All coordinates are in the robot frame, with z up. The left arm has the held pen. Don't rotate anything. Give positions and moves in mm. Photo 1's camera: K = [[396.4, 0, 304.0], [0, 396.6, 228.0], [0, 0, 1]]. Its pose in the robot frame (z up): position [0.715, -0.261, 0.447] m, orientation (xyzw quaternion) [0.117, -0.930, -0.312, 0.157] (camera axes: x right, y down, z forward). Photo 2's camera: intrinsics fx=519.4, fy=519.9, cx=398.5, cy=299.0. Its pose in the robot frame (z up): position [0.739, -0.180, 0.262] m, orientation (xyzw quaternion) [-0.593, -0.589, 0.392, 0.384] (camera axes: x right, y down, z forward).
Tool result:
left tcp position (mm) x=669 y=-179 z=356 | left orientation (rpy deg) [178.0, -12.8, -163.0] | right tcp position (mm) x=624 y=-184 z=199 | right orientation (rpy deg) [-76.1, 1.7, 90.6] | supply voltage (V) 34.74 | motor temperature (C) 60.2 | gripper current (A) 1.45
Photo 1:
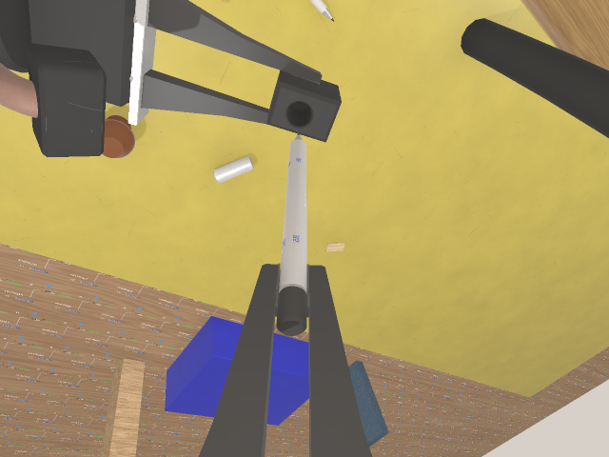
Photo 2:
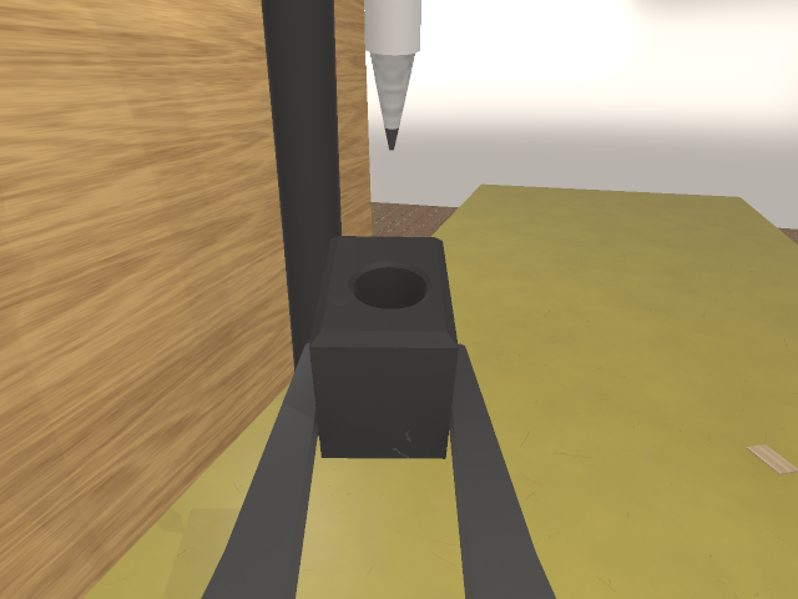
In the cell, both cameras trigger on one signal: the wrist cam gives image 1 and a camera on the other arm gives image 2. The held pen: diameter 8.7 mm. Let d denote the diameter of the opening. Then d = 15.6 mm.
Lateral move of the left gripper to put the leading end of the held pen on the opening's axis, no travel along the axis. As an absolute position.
x=669 y=-179 z=356
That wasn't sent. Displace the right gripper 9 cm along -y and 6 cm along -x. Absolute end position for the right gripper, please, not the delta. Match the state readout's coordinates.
x=564 y=-274 z=199
